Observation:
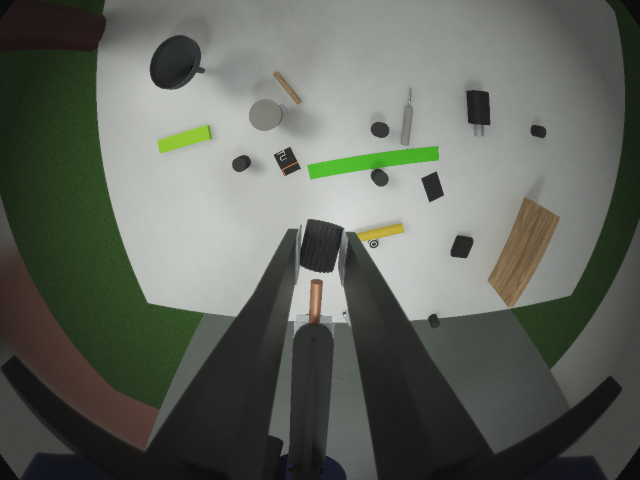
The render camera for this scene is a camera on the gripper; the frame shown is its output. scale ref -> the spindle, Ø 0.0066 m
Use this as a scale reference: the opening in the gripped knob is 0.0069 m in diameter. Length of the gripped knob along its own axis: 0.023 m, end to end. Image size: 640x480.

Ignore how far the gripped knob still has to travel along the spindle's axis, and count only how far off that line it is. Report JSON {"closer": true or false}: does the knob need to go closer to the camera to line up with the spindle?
{"closer": true}

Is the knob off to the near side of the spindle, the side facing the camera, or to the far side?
far

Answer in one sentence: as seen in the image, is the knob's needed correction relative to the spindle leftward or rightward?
Its needed correction is rightward.

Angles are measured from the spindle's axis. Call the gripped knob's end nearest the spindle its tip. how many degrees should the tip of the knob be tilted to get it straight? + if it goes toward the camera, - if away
-5°

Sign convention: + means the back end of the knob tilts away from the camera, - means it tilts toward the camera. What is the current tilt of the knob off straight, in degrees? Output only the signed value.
+5

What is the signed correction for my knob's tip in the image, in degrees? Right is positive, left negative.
10°

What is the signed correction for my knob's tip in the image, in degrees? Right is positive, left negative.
10°

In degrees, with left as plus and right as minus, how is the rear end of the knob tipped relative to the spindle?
-10°
